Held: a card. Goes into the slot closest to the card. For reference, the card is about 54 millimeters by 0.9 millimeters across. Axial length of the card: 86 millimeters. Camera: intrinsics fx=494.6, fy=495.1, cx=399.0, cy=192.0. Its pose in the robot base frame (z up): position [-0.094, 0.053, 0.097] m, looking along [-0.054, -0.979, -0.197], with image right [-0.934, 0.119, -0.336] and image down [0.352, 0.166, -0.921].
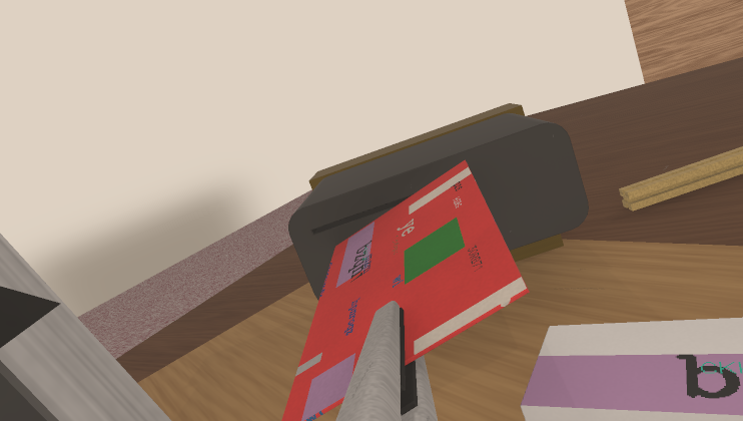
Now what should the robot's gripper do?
Swing the card's back end 6° up in the image, pivoting on its leading end. Roll it 16° clockwise, as seen from its back end. Move the card 4.4 mm left and 1.1 mm down in the image. Then guide it straight in.
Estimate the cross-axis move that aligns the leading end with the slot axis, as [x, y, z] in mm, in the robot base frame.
[4.4, -0.6, 0.4]
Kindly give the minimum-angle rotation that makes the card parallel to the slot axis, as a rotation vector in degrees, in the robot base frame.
[6, -1, 2]
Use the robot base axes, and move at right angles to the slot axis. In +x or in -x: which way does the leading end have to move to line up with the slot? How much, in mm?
+x, 4.4 mm
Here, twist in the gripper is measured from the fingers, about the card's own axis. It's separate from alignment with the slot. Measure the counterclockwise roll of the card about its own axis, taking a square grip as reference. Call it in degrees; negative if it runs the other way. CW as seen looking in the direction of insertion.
0
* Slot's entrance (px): [386, 206]
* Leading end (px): [399, 205]
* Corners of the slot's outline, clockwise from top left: [313, 229], [459, 179], [460, 183], [315, 234]
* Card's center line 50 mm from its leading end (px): [397, 273]
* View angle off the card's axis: 20°
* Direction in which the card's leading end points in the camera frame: [0.01, -0.31, 0.95]
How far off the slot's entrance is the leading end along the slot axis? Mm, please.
Can't tell exactly when looking along the axis: roughly 0 to 7 mm. A look from the side would settle it.
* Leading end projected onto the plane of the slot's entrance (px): [399, 203]
